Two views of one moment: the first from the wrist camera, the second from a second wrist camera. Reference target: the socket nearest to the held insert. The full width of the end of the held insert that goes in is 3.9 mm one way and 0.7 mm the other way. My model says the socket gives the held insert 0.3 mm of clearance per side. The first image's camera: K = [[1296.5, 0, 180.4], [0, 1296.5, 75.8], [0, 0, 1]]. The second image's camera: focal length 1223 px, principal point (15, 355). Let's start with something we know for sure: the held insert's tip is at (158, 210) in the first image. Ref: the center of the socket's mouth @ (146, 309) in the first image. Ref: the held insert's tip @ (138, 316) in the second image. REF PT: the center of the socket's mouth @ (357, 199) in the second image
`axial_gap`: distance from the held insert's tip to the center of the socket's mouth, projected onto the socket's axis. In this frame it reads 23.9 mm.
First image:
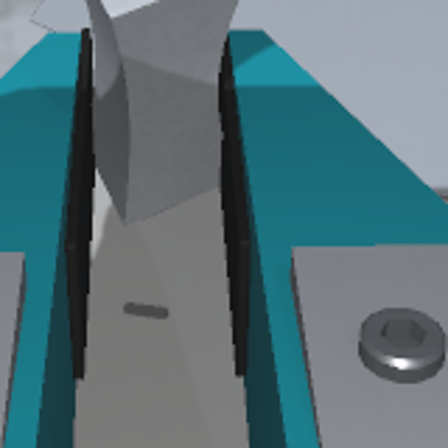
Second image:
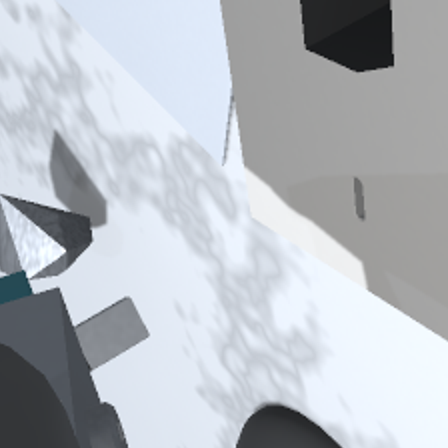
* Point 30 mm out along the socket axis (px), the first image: (141, 174)
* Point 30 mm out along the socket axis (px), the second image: (81, 363)
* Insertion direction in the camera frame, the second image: [0.84, -0.49, 0.24]
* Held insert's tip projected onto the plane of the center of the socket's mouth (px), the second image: (357, 187)
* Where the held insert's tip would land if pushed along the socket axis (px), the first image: (159, 312)

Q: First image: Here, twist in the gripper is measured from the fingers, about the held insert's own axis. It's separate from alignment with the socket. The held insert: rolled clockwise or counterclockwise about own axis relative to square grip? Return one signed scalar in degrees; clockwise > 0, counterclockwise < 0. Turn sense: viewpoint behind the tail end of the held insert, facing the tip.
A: -24

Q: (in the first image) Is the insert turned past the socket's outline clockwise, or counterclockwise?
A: counterclockwise

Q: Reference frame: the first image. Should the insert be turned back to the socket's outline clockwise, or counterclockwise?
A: clockwise

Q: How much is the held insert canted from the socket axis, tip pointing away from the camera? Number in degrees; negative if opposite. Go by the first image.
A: 0

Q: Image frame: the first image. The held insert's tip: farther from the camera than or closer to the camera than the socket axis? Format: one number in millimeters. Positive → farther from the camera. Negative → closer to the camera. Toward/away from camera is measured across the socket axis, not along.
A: -0.3

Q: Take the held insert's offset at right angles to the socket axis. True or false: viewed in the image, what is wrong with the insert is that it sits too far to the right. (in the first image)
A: True

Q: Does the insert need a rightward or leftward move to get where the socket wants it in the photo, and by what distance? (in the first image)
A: Leftward, 1.4 mm

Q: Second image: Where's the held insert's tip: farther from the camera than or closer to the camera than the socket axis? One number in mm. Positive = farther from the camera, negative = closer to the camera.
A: -1.0

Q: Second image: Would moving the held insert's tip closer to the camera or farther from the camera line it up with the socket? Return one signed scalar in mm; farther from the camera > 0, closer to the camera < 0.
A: 1.0
